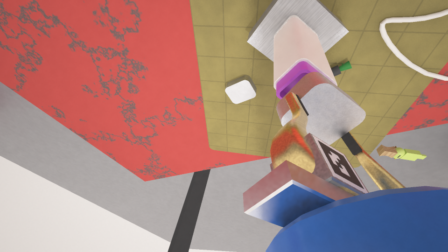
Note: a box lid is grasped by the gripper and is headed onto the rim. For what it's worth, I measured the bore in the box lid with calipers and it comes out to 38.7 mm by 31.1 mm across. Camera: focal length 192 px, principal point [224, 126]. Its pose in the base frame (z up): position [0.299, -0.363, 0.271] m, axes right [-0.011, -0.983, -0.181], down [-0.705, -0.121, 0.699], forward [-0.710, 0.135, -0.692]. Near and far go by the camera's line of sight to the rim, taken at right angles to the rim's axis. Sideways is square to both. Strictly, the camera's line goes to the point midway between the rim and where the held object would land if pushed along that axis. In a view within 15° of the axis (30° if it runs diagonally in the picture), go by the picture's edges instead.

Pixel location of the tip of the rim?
[306, 95]
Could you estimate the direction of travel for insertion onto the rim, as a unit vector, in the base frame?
[0.00, 0.00, -1.00]
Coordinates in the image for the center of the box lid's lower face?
[313, 105]
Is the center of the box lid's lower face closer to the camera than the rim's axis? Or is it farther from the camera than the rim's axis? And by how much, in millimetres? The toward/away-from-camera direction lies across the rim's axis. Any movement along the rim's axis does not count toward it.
closer, 2 mm
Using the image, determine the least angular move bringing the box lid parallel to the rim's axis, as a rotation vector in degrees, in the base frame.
[-9, -7, 0]
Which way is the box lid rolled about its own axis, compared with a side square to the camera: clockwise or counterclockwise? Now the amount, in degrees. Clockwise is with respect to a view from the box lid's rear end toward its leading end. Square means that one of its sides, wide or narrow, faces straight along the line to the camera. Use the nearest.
counterclockwise, 17.0°
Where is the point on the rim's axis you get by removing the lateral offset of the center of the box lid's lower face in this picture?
[308, 108]
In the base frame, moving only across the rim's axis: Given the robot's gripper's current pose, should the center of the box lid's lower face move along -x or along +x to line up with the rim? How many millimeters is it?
-x, 3 mm
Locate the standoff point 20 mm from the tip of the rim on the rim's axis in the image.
[309, 112]
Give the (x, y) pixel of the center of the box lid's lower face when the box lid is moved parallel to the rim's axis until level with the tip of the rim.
[310, 92]
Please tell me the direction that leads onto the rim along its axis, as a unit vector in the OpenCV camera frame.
[0.18, -0.70, 0.69]
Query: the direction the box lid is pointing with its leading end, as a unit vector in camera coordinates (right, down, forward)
[0.02, -0.62, 0.78]
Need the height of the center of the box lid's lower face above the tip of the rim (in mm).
16 mm
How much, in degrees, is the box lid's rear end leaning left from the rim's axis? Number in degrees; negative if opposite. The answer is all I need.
-11.2
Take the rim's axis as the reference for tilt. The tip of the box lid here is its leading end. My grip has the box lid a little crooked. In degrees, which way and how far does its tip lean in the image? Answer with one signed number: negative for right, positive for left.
11.2°
